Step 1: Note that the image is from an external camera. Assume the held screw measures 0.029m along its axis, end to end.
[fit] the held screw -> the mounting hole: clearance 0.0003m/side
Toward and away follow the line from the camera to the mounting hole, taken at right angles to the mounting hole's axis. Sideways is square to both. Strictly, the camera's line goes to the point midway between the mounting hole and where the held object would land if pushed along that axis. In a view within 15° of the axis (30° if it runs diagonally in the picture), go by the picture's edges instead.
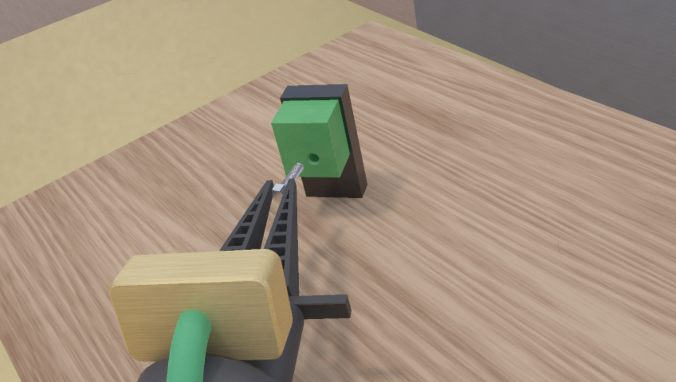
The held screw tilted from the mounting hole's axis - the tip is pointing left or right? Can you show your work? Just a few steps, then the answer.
Tip at (299, 166)
20 mm back along its center line: (285, 186)
If it were straight, that would be at (289, 186)
The difference has a component of 4.1 px left
At about 1.68 px/mm, that's 4.1 / 1.68 = 2.4 mm
Its tail end leans asin(2.4 / 20) = 7° that way, so its tip points right
Final answer: Right
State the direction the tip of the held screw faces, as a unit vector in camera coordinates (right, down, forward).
[0.40, -0.61, 0.68]
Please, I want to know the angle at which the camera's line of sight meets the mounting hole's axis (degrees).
41°
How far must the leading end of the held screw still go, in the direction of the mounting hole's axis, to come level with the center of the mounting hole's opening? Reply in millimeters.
10.1 mm
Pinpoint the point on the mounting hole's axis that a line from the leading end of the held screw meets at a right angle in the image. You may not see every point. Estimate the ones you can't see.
(308, 168)
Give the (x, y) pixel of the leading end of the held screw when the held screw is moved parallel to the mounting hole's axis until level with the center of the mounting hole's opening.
(304, 156)
